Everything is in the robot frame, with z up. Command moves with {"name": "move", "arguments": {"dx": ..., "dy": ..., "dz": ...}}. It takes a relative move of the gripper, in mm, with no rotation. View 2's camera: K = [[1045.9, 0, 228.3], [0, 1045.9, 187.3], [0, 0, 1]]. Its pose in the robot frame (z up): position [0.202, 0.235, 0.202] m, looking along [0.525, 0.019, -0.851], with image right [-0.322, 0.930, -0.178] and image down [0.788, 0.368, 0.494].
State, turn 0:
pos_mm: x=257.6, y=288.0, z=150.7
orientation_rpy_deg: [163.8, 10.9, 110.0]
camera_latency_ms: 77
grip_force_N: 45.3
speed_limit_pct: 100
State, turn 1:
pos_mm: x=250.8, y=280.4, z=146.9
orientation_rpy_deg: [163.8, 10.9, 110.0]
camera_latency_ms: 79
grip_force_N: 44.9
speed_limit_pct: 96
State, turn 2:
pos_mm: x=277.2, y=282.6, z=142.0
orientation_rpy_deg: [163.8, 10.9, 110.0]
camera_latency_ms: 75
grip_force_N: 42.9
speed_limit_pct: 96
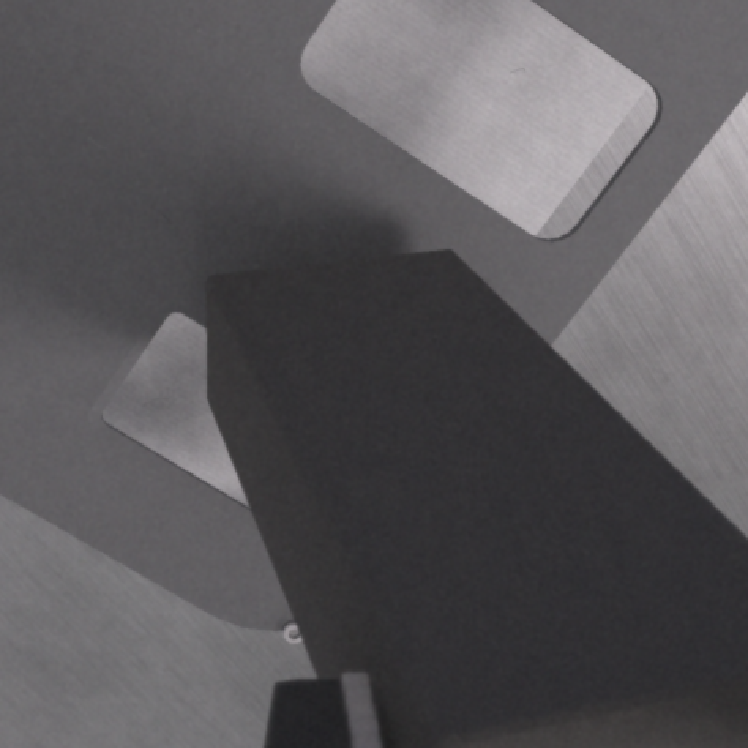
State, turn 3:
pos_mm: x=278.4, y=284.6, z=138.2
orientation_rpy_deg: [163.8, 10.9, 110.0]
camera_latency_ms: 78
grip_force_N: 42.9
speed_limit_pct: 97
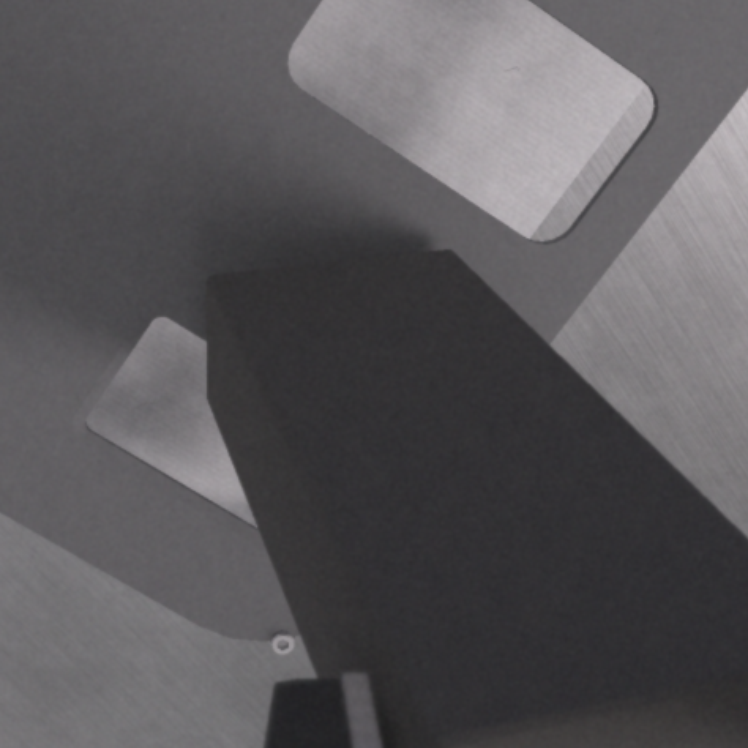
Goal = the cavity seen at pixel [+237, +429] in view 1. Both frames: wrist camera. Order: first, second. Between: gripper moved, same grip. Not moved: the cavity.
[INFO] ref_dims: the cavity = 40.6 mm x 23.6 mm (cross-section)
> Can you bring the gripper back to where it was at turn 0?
{"name": "move", "arguments": {"dx": -20.8, "dy": 3.4, "dz": 12.5}}
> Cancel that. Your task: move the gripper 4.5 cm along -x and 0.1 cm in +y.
{"name": "move", "arguments": {"dx": -45.0, "dy": 1.0, "dz": 0.0}}
